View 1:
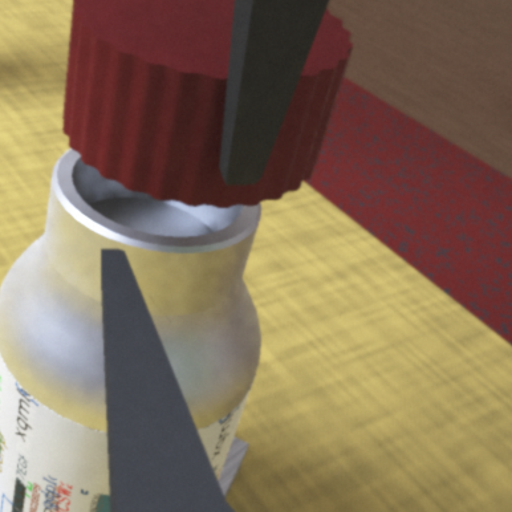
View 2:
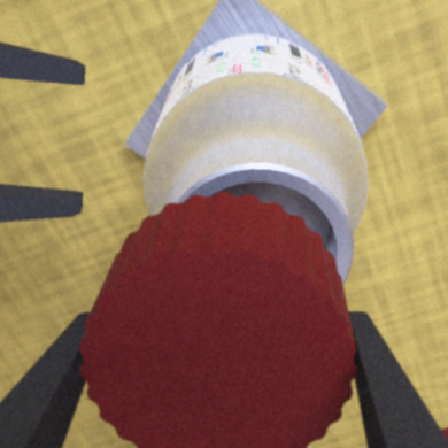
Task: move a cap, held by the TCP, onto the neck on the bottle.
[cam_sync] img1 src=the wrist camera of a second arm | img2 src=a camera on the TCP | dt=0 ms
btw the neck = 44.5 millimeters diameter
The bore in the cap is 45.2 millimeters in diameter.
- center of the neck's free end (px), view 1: x=157, y=184
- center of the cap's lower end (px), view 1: x=188, y=132
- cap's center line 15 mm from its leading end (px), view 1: x=202, y=61
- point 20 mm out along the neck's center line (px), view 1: x=176, y=99
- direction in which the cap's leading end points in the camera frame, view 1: [-0.09, 0.81, 0.57]
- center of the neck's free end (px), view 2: x=257, y=255
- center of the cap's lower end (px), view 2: x=226, y=301
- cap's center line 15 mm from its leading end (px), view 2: x=221, y=342
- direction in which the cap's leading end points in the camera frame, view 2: [0.00, -0.47, 0.88]
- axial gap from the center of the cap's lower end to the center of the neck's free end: 0.016 m
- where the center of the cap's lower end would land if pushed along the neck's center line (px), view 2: x=228, y=262
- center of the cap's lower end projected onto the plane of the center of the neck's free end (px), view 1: x=172, y=202
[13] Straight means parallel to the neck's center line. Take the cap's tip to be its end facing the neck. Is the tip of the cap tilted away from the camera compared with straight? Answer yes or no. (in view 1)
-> yes
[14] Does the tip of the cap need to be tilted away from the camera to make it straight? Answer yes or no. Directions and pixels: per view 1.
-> no
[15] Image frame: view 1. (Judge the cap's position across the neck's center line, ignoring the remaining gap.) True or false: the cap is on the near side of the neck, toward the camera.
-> True
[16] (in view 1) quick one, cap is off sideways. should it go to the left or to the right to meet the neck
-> to the left
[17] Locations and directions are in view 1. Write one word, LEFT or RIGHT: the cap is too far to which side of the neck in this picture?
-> RIGHT
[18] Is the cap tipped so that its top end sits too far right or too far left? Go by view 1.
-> left
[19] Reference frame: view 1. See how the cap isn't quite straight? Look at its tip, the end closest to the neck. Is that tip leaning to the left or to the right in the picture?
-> Right
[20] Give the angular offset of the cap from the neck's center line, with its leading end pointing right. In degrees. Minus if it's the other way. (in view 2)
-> 2
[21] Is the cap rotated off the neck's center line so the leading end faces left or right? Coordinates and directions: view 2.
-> right
